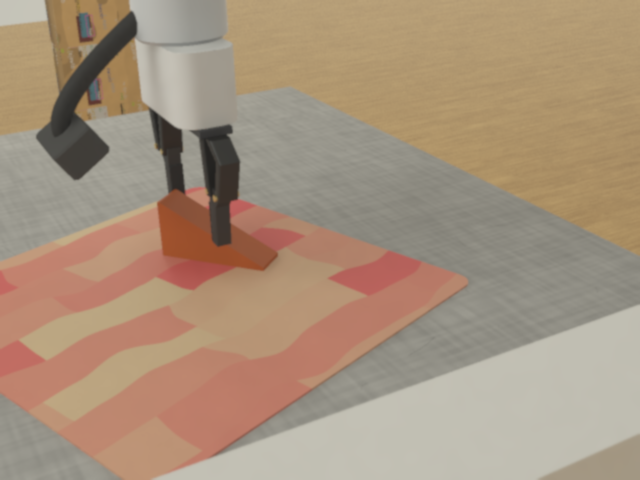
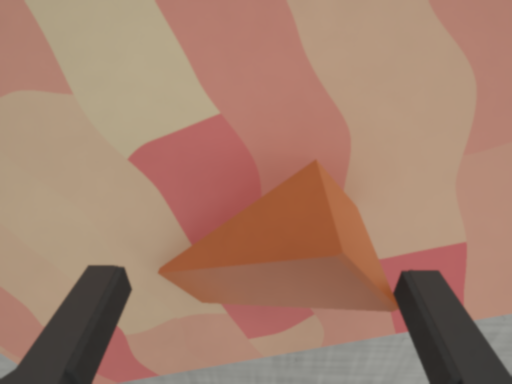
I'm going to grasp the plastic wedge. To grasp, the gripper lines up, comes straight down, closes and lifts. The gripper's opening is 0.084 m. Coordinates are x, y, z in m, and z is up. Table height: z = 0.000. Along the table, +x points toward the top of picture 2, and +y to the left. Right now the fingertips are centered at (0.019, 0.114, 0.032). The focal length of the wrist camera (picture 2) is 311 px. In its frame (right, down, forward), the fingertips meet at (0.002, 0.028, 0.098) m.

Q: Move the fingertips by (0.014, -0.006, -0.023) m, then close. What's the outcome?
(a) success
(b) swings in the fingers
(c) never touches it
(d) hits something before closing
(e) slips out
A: e

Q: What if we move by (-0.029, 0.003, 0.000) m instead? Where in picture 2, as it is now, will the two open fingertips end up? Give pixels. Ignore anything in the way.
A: (140, 330) and (368, 335)

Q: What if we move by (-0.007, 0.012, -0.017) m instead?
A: (116, 253) and (342, 256)

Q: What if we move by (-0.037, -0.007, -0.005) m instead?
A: (171, 331) and (384, 335)

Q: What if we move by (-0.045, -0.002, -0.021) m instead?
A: (172, 307) and (358, 311)
